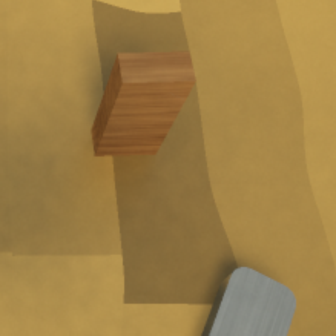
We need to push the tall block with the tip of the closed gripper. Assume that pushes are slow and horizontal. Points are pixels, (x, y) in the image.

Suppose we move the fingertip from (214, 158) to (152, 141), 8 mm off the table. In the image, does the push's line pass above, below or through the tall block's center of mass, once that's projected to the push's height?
Through it

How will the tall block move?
It slides along with almost no turn.
